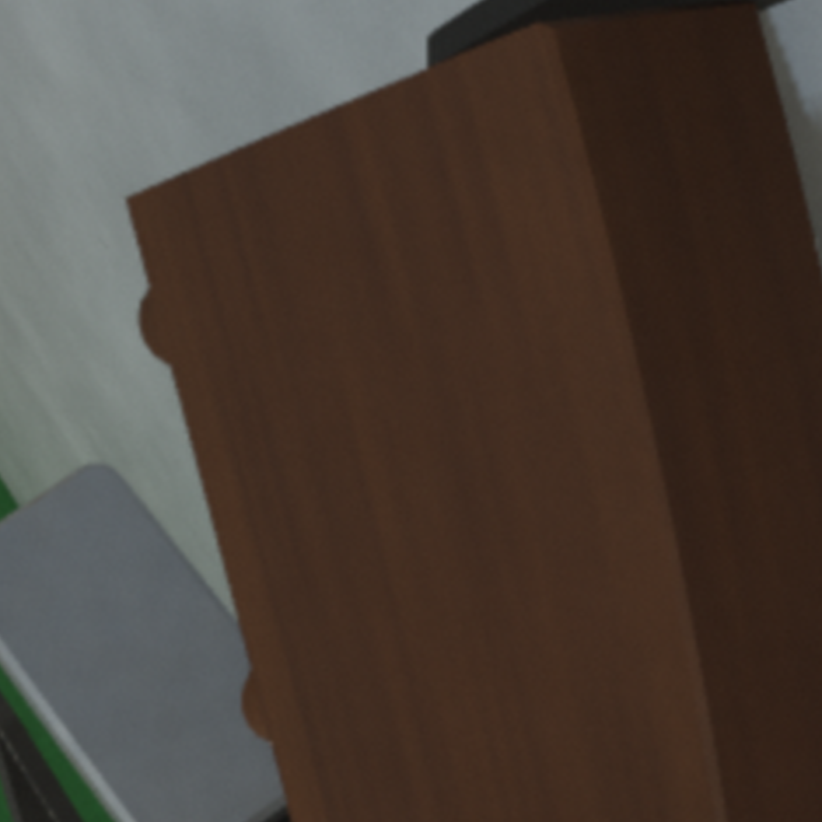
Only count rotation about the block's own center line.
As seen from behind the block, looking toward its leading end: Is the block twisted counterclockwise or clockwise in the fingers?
Counterclockwise
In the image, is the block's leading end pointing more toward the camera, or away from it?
Away
